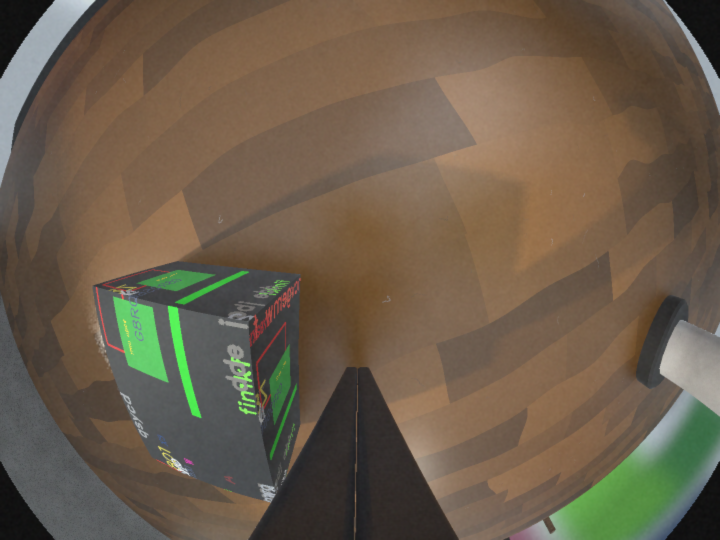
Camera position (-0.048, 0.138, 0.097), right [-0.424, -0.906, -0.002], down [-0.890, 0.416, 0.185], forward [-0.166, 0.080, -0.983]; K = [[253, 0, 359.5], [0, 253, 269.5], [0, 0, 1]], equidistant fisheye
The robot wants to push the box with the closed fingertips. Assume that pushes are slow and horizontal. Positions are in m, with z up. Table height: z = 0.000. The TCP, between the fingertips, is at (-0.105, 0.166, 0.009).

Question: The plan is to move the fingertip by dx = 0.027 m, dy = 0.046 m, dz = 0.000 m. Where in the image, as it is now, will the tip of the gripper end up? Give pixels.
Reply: (236, 362)

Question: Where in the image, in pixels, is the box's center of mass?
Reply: (210, 379)

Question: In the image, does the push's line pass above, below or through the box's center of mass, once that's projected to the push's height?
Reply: Through it

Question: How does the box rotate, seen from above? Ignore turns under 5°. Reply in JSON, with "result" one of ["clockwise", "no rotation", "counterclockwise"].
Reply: {"result": "no rotation"}
